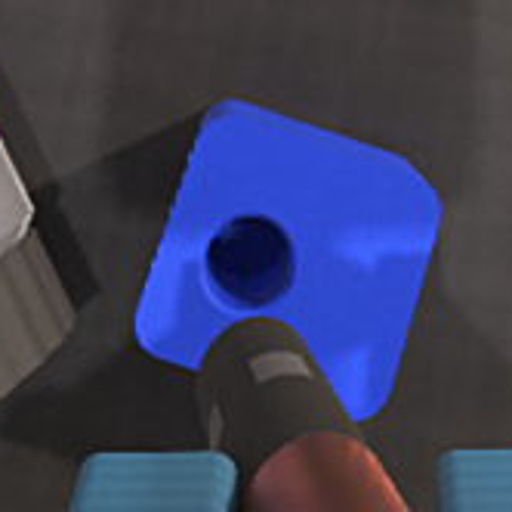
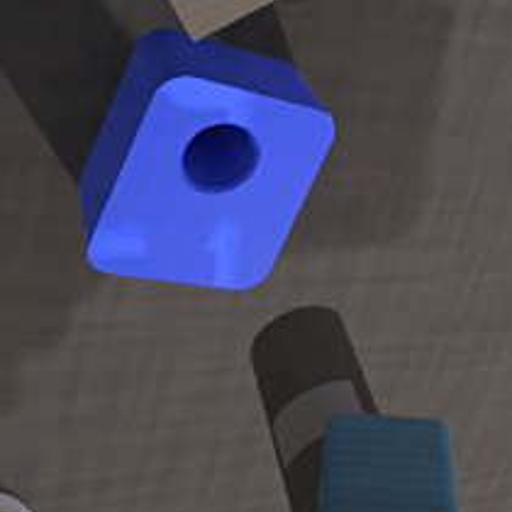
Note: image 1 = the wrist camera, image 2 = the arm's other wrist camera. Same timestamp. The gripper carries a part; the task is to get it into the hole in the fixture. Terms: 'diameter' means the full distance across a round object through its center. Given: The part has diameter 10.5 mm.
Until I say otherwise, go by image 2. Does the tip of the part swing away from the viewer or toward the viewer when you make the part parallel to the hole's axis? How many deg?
8° away
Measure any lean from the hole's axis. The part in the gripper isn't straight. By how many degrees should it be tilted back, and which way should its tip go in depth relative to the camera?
8°, tip away from the camera
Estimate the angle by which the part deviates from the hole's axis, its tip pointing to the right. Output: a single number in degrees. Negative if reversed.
4
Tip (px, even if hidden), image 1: (254, 378)
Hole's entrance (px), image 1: (248, 264)
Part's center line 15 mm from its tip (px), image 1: (287, 453)
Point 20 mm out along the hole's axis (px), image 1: (250, 315)
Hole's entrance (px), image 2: (220, 158)
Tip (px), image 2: (296, 338)
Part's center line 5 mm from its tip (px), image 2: (309, 377)
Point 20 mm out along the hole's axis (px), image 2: (254, 239)
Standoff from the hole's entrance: 37.8 mm
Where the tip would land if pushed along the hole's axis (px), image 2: (220, 158)
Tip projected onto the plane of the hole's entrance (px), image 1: (248, 264)
